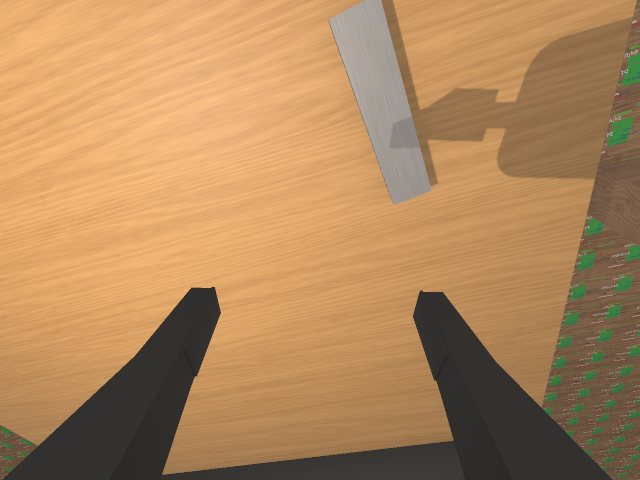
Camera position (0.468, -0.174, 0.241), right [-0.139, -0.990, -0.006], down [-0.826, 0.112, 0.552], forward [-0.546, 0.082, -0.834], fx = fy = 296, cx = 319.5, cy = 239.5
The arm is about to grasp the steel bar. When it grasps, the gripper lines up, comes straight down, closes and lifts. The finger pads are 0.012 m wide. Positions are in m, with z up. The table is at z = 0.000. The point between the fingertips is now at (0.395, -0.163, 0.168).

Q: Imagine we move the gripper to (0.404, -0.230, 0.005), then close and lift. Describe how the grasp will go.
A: It swings in the fingers, since they grip too far from its center of mass.
